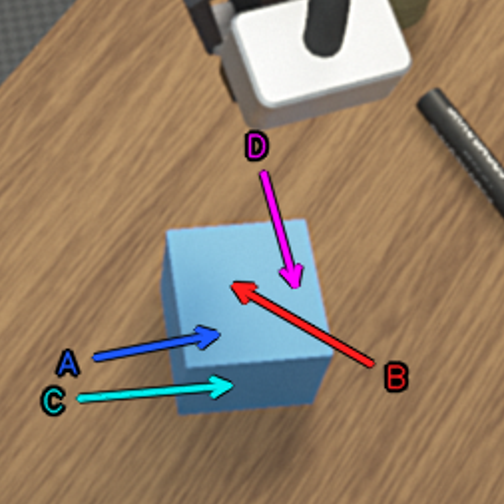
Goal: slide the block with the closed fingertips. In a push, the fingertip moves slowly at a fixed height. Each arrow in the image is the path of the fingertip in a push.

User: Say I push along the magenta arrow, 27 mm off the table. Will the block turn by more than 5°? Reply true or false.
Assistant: true

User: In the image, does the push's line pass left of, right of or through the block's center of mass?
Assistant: Right of it

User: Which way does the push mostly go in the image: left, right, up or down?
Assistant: down

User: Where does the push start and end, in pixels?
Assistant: From [263, 173] to [295, 284]
